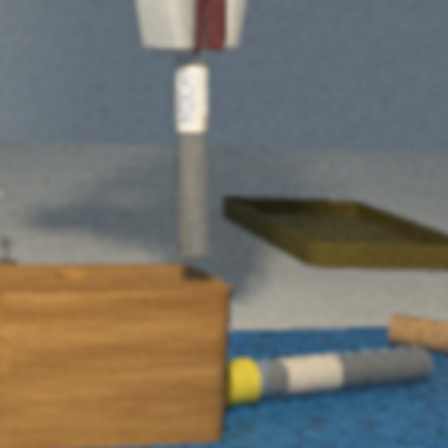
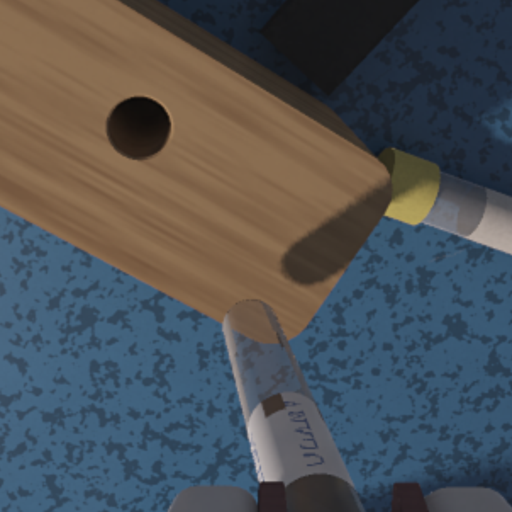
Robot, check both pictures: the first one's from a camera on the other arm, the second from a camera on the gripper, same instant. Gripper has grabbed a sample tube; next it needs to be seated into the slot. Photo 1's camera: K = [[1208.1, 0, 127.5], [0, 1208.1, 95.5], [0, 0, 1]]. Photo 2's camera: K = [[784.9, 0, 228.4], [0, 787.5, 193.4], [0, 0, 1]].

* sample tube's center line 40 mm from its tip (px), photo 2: x=296, y=458
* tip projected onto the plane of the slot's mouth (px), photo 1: x=193, y=286
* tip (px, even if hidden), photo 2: x=249, y=323
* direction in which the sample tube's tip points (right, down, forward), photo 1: [0.02, 1.00, -0.06]
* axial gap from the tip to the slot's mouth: 7.8 mm

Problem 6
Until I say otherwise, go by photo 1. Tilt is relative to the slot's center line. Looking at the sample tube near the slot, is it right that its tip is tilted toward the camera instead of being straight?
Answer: Yes

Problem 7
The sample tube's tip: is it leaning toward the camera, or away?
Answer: toward
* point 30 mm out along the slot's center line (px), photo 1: x=79, y=164
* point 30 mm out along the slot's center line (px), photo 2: x=128, y=187

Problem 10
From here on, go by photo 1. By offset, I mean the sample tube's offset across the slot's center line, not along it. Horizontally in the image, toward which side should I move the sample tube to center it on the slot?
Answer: The left.

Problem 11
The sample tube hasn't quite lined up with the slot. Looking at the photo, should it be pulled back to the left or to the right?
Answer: It should be pulled back to the left.
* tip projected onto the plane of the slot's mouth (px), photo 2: x=245, y=301
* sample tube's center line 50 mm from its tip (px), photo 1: x=191, y=69

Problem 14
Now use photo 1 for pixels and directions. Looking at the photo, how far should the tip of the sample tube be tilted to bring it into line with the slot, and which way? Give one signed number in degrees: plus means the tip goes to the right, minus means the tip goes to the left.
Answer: -5°

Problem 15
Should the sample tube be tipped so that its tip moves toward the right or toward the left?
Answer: Its tip should move toward the left.
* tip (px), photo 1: x=195, y=257
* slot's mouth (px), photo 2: x=139, y=127
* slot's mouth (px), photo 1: x=72, y=274

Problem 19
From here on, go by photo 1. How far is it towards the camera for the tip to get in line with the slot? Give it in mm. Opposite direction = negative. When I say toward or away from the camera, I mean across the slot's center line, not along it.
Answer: -5.8

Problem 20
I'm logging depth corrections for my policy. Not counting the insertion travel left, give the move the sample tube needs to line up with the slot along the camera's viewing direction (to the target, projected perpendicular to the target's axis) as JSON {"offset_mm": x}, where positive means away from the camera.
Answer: {"offset_mm": 5.8}
